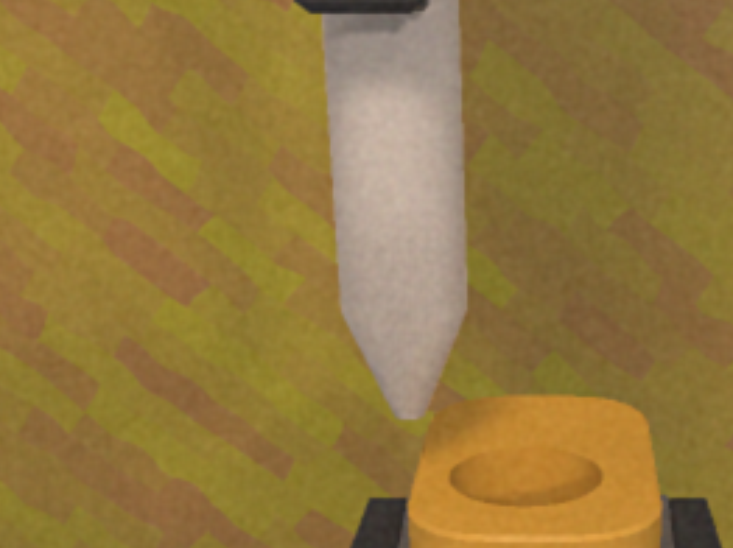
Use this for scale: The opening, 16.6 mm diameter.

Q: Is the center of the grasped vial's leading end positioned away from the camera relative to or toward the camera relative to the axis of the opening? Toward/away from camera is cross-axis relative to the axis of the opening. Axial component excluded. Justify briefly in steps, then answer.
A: Tip at (409, 414), opening at (526, 475)
Gap along the axis ≈ 6.8 mm
Pushed straight in, it lands at (412, 473)
Its miss has a component of 5.3 px away from the camera
Scale that way ≈ 3.56 px/mm
Offset = 5.3 / 3.56 = 1.5 mm
Answer: away
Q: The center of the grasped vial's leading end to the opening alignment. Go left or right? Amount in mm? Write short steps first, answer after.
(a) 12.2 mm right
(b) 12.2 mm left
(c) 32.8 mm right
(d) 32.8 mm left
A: Tip at (409, 414), opening at (526, 475)
Gap along the axis ≈ 6.8 mm
Pushed straight in, it lands at (412, 473)
Its miss has a component of 113.6 px left
Scale that way ≈ 9.29 px/mm
Offset = 113.6 / 9.29 = 12.2 mm
Answer: a
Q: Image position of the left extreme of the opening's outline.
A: (448, 477)
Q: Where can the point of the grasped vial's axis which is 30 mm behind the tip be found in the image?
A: (396, 125)
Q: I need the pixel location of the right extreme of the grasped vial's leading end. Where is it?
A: (425, 413)
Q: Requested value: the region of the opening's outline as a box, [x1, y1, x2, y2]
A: [448, 447, 602, 506]
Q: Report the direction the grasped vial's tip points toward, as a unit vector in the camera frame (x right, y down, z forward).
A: [0.00, 0.92, 0.38]
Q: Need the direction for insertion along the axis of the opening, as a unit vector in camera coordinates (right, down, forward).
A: [0.00, 0.92, 0.38]
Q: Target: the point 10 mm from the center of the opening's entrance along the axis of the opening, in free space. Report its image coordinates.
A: (525, 387)
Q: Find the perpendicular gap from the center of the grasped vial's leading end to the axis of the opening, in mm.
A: 12.3 mm
